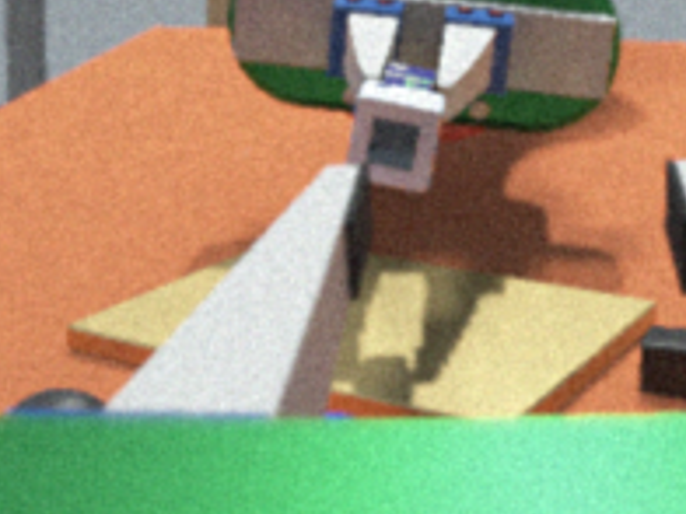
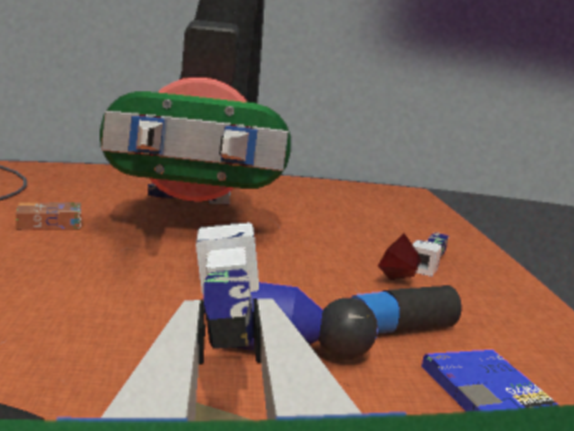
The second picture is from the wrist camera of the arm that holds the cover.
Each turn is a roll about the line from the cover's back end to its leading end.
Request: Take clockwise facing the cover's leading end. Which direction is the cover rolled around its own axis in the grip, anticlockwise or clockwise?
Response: Clockwise
